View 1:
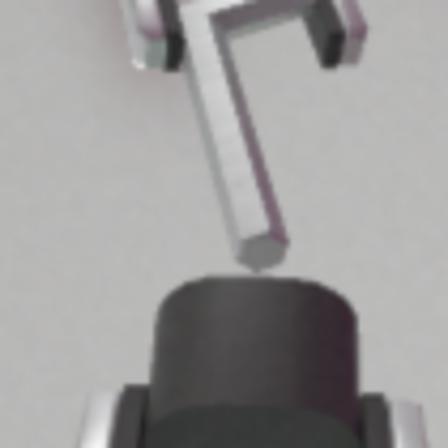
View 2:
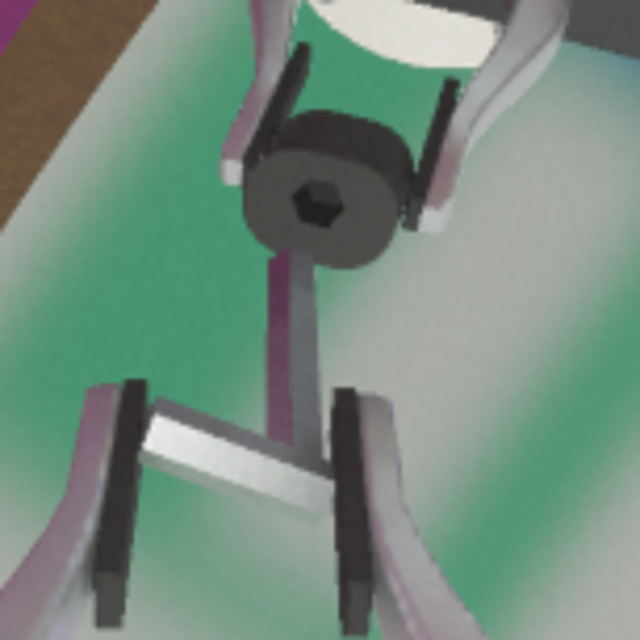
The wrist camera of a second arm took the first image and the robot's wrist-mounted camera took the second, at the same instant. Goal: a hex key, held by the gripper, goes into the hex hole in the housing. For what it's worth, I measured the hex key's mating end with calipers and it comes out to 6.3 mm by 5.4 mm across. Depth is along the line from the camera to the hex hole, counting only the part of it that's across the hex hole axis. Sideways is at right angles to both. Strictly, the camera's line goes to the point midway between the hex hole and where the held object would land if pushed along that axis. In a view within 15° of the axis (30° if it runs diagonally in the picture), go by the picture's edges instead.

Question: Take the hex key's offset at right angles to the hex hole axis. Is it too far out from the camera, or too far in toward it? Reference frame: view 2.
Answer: Too far out from the camera, 3.2 mm.
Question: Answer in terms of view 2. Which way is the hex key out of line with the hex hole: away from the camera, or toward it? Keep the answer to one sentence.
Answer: It is out of line away from the camera.
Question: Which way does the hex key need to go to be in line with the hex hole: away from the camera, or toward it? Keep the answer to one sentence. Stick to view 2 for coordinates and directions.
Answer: It needs to go toward the camera.
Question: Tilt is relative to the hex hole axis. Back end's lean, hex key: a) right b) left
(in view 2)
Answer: a
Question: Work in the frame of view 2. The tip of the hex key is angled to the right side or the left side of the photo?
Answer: It is angled to the left side.
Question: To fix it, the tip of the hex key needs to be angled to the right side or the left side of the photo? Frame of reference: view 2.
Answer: It needs to be angled to the right side.
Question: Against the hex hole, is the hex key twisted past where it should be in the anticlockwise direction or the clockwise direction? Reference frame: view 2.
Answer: clockwise
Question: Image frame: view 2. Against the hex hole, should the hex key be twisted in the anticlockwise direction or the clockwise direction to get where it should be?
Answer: anticlockwise
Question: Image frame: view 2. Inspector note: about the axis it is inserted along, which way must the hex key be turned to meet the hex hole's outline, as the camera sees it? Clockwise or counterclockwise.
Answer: counterclockwise
